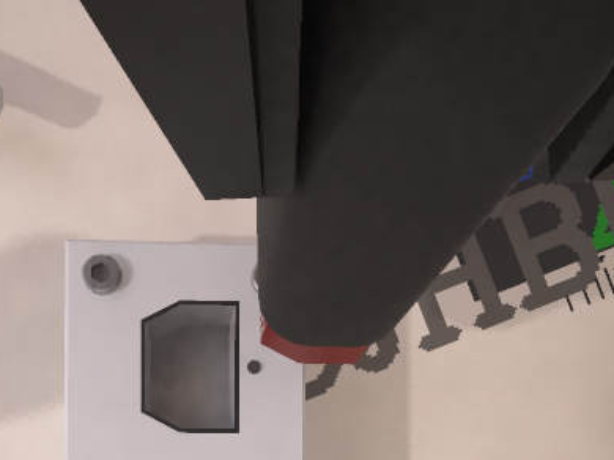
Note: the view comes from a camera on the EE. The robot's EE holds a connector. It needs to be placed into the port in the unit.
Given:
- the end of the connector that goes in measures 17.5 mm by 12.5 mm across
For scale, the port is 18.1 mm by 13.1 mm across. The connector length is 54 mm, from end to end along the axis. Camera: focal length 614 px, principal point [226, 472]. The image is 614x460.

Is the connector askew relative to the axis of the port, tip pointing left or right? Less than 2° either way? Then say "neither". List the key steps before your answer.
Tip at [305, 301]
30 mm back along its center line: [372, 149]
If it were straight, that would be at [370, 202]
The difference has a component of 3.4 px right
At about 11.41 px/mm, that's 3.4 / 11.41 = 0.3 mm
Its top leans asin(0.3 / 30) = 1° that way, so its tip points left
Answer: neither
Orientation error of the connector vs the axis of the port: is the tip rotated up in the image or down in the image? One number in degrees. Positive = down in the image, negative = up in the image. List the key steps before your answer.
Tip at [305, 301]
30 mm back along its center line: [372, 149]
If it were straight, that would be at [370, 202]
The difference has a component of 55.2 px up in the image
At about 11.56 px/mm, that's 55.2 / 11.56 = 4.8 mm
Its top leans asin(4.8 / 30) = 9° that way, so its tip points down in the image
Answer: 9
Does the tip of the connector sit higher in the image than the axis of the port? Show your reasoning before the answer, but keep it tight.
Tip at [305, 301], port at [190, 366]
Gap along the axis ≈ 7.9 mm
Pushed straight in, it lands at [295, 317]
Its miss has a component of 50.9 px up in the image
Scale that way ≈ 6.81 px/mm
Offset = 50.9 / 6.81 = 7.5 mm
Answer: Yes
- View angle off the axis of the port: 10°
